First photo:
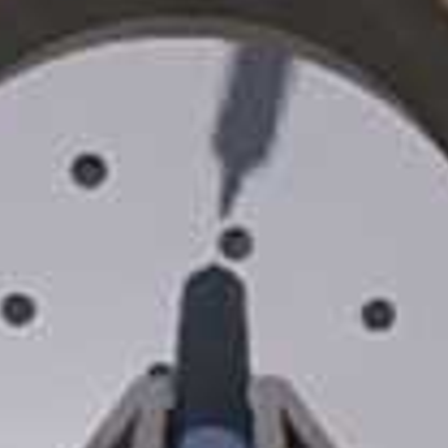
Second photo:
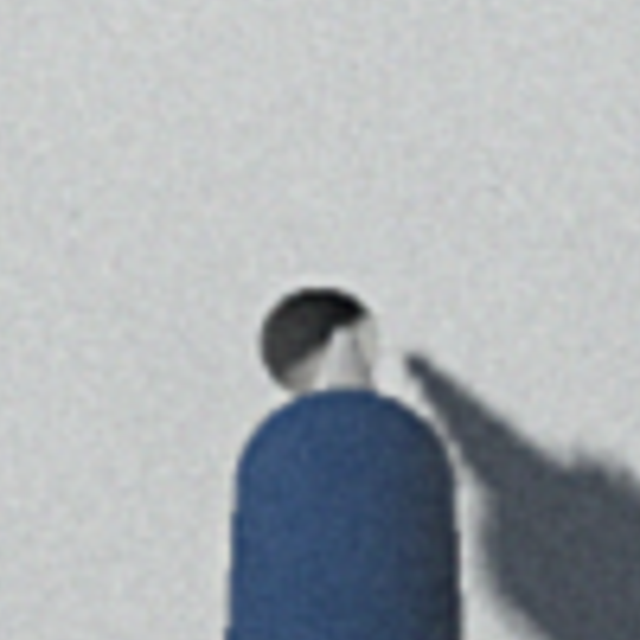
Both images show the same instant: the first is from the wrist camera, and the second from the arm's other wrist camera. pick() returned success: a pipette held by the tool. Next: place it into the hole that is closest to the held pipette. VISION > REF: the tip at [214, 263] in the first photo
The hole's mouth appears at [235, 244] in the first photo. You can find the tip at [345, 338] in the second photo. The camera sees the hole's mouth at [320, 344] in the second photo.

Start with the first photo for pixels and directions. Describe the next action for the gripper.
Shift the pipette 4 mm to the right and 1 mm nearer to the camera. Then guide it straight in.
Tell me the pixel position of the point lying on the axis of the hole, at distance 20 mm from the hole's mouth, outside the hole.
[236, 278]
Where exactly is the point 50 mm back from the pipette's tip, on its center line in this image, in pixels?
[212, 369]
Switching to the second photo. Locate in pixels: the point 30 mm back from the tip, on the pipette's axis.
[344, 597]
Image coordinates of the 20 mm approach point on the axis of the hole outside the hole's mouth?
[317, 502]
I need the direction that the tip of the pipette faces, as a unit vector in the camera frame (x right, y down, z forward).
[0.00, -0.56, 0.83]
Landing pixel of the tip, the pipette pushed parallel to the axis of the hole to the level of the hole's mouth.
[345, 280]
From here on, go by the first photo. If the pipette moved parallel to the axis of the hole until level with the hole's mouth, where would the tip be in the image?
[214, 250]
